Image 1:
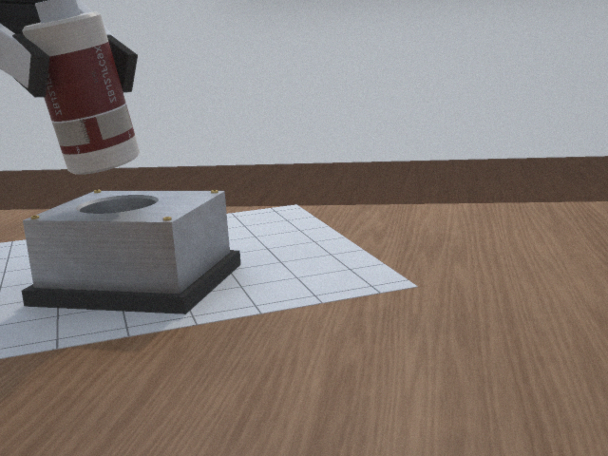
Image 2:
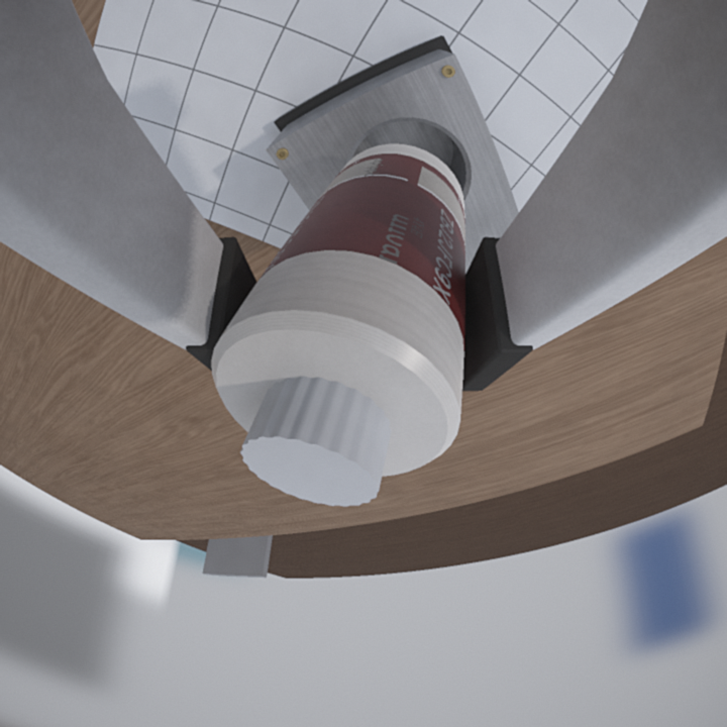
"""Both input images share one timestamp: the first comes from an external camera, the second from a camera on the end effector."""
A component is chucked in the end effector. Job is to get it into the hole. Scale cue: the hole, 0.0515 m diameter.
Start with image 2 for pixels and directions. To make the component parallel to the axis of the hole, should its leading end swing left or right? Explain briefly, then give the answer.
Leading end at [398, 205]
50 mm back along its center line: [372, 279]
If it were straight, that would be at [404, 285]
The difference has a component of 30.7 px left
At about 3.75 px/mm, that's 30.7 / 3.75 = 8.2 mm
Its back end leans asin(8.2 / 50) = 9° that way, so its leading end points right
So: Left
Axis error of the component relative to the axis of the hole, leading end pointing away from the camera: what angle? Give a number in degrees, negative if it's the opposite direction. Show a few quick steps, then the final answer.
Leading end at [398, 205]
50 mm back along its center line: [372, 279]
If it were straight, that would be at [404, 285]
The difference has a component of 7.3 px toward the camera
At about 3.01 px/mm, that's 7.3 / 3.01 = 2.4 mm
Its back end leans asin(2.4 / 50) = 3° that way, so its leading end points away from the camera
So: 3
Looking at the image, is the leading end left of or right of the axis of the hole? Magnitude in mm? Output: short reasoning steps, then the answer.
Leading end at [398, 205], hole at [408, 177]
Gap along the axis ≈ 29.3 mm
Pushed straight in, it lands at [395, 177]
Its miss has a component of 12.8 px left
Scale that way ≈ 2.3 px/mm
Offset = 12.8 / 2.3 = 5.6 mm
So: 5.6 mm left
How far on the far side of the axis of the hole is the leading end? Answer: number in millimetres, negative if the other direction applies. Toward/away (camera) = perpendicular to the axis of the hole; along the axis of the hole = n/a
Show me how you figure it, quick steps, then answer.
Image 2: leading end at [398, 205], hole at [408, 177]
Image 1: leading end at [104, 163], hole at [117, 203]
Let g be the gap along the axis, d the offset away from image 2's camera, and s the offset to the right in image 2
s ≈ -5.5 mm
In image 2 it looks 9.5 mm out along the axis: 0.37 g + 0.93 d + 0.04 s = 9.5
In image 1 it looks 28.1 mm out along the axis: 0.98 g - 0.16 d + 0.13 s = 28.1
Solving: g = 29.2 mm, d = -1.2 mm
So: -1.2
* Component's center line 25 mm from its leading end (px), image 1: [93, 127]
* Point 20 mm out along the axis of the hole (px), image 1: [114, 175]
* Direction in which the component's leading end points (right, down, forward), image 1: [0.19, 0.91, 0.36]
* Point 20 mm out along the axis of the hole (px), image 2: [411, 196]
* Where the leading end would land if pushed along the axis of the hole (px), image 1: [110, 205]
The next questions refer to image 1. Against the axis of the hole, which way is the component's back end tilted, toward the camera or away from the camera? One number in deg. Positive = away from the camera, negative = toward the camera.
-4
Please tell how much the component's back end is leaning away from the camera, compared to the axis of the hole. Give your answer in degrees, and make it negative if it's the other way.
-4
